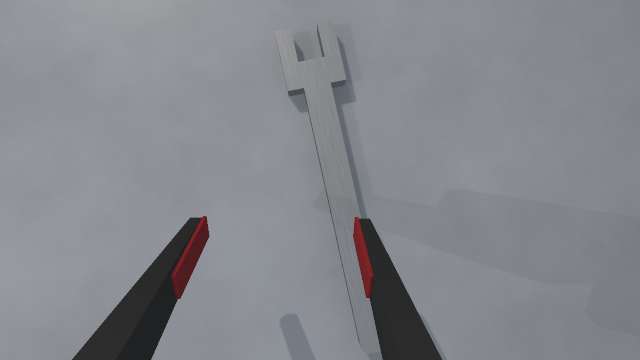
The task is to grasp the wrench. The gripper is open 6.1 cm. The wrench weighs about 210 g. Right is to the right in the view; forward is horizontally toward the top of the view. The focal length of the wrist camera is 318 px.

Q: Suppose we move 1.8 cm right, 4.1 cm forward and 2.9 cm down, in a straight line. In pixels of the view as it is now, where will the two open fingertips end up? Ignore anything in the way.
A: [262, 142] and [378, 144]

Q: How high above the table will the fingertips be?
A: 1.6 cm

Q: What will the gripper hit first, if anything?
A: Nothing

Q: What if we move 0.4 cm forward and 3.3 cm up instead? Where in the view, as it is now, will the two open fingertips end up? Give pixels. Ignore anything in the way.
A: [176, 219] and [368, 220]

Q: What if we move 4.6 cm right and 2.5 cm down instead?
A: [315, 221] and [435, 222]
